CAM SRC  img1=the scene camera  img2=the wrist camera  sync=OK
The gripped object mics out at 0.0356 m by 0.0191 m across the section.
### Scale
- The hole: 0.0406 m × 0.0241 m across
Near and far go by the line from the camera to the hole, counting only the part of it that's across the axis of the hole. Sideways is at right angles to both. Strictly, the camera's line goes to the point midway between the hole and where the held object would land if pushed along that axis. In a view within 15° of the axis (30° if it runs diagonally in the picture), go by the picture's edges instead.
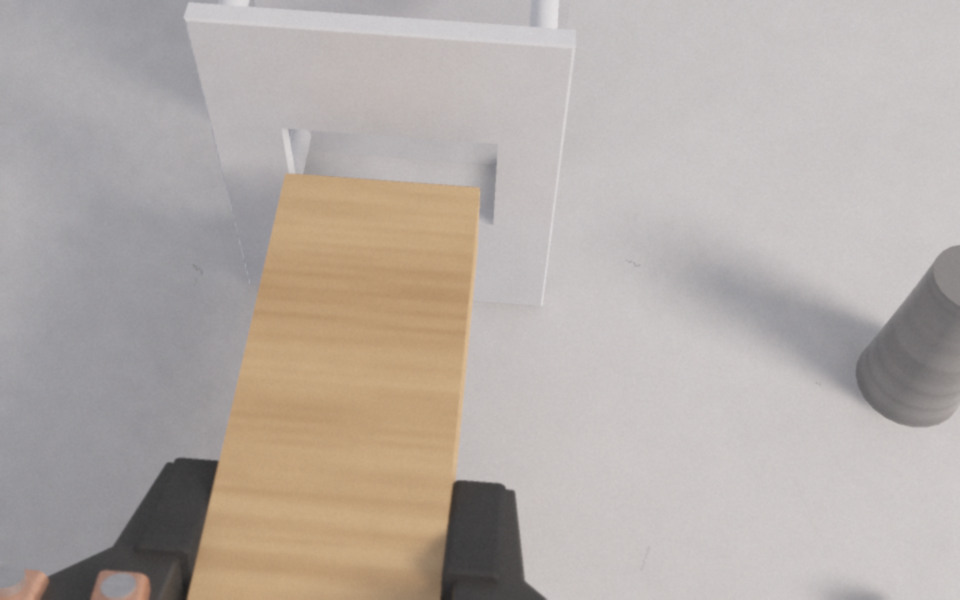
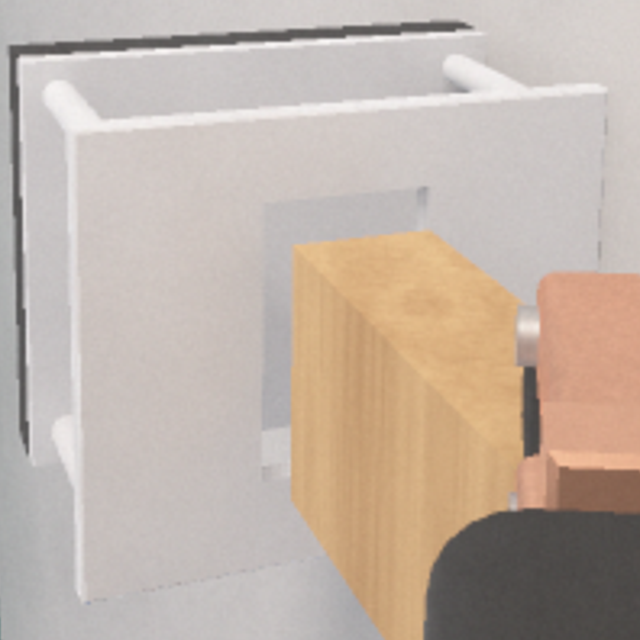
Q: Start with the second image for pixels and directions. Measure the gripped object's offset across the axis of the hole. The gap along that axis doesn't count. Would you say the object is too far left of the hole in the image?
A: Yes
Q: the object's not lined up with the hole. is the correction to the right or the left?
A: to the right
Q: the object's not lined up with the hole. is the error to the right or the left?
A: to the left
